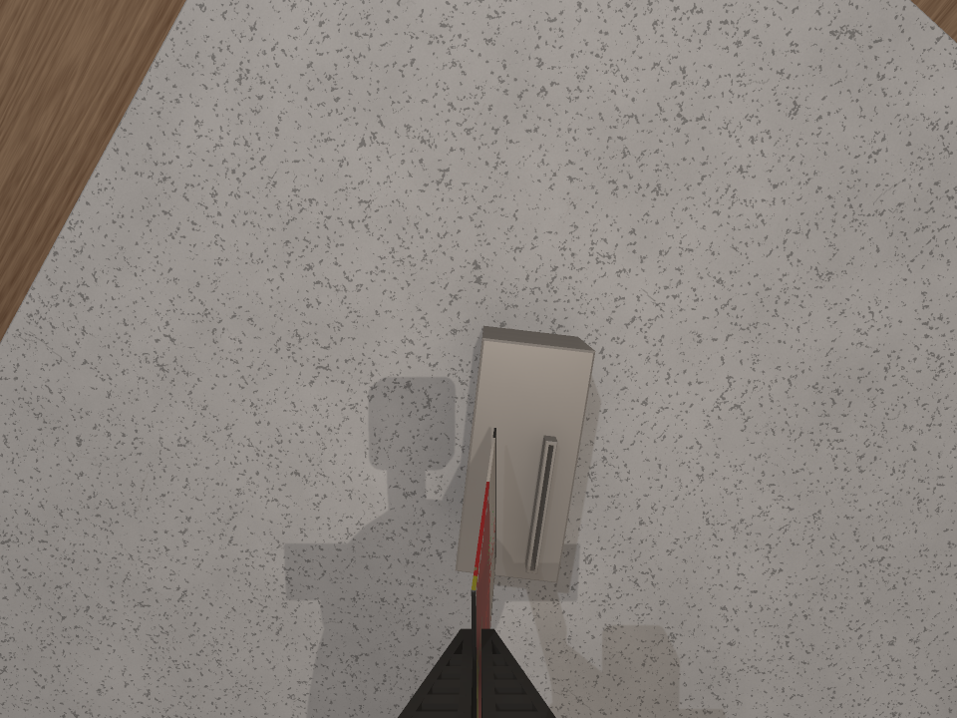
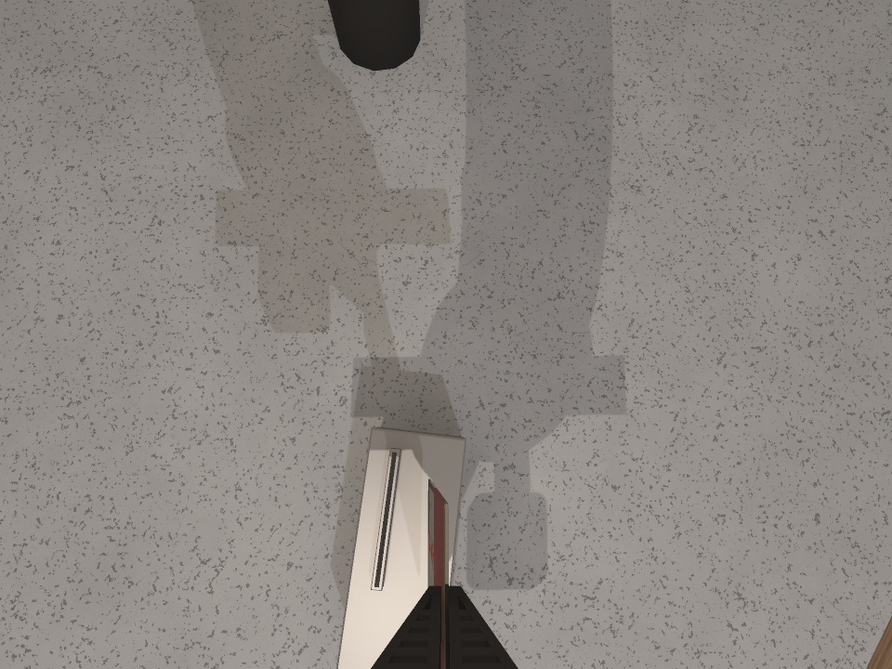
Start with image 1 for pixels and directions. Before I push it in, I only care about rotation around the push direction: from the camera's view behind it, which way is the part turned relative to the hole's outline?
Counterclockwise
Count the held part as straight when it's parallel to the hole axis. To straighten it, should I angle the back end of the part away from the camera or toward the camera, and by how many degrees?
Toward the camera, 2 degrees
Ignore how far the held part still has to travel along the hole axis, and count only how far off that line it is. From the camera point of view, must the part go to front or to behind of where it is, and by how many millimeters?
To behind, 12.7 mm
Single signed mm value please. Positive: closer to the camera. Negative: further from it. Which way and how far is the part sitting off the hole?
12.7
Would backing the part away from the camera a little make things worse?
No
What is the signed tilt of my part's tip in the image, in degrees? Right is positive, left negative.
4°
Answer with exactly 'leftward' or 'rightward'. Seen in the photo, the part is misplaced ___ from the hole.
leftward
